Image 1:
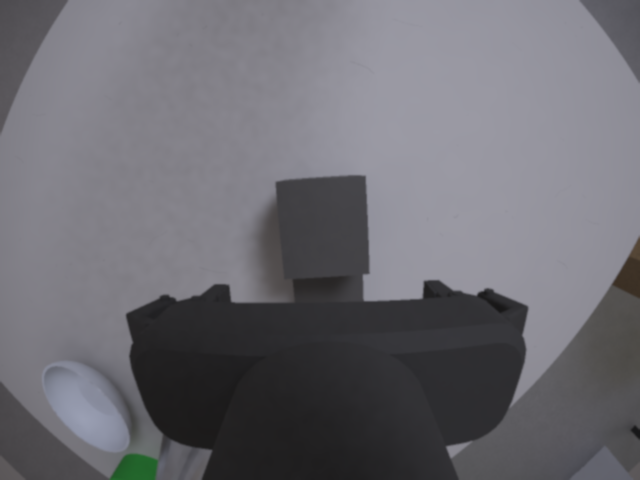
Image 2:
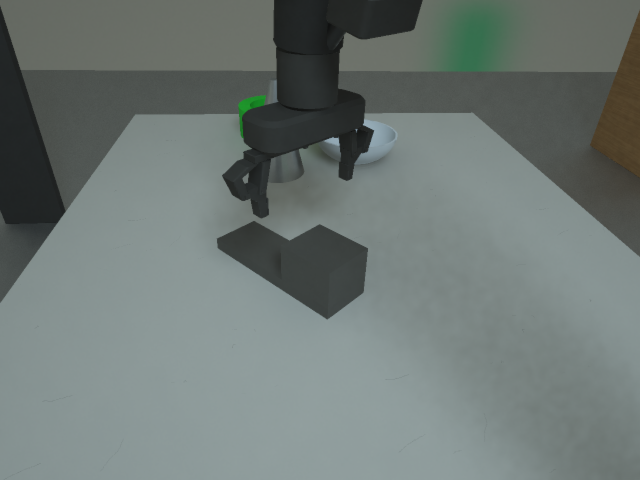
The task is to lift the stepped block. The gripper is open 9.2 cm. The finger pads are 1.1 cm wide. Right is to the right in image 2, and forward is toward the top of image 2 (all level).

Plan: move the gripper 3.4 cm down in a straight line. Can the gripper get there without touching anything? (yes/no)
yes
